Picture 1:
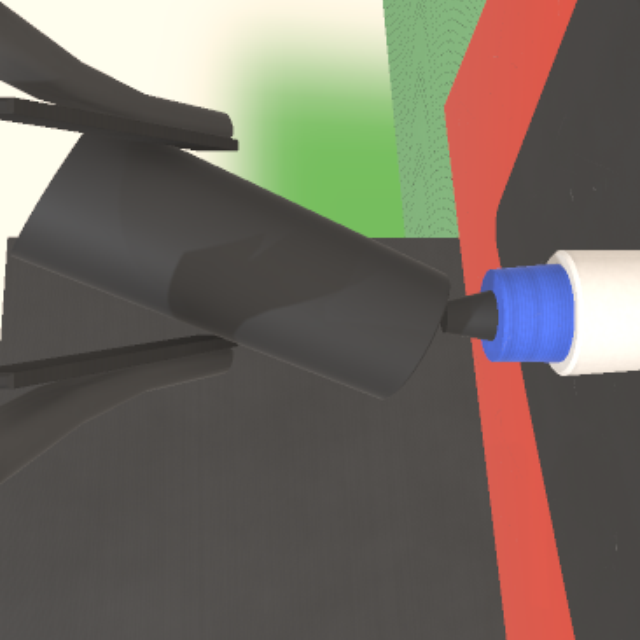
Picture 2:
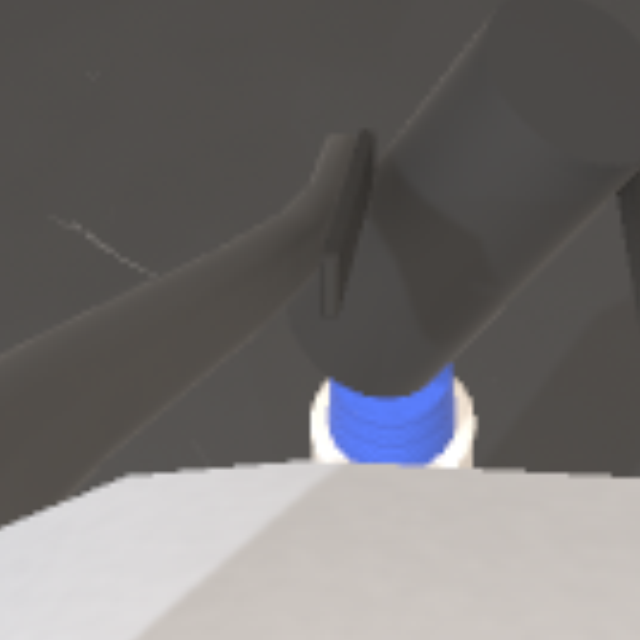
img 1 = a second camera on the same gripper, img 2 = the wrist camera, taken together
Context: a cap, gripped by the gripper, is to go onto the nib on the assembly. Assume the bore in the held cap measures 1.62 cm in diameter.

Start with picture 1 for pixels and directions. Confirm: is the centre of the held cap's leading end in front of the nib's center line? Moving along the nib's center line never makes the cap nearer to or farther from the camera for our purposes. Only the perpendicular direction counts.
yes

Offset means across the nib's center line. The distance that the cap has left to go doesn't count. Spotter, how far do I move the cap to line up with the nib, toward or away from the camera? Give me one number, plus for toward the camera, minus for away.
-1.4 mm

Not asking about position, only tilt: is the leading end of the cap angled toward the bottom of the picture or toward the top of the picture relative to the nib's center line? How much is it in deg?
26 degrees down

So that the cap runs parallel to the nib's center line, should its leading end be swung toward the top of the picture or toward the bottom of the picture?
up

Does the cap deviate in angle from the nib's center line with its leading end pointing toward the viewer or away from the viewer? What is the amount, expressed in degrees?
4 degrees away

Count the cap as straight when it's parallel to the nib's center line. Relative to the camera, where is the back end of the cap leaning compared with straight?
Toward the camera
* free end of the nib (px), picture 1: [443, 317]
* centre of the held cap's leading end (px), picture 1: [414, 336]
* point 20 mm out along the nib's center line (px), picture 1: [294, 323]
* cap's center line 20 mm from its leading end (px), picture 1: [276, 276]
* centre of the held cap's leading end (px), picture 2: [367, 319]
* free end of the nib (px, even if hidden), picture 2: [390, 333]
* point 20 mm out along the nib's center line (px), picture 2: [388, 221]
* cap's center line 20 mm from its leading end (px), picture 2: [448, 226]
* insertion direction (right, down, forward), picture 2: [0.02, 0.64, 0.77]
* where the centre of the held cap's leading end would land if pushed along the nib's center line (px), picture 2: [367, 343]
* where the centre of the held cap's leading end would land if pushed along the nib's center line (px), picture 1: [446, 334]

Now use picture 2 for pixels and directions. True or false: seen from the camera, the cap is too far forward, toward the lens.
True

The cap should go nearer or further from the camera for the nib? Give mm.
Further, 1.3 mm.
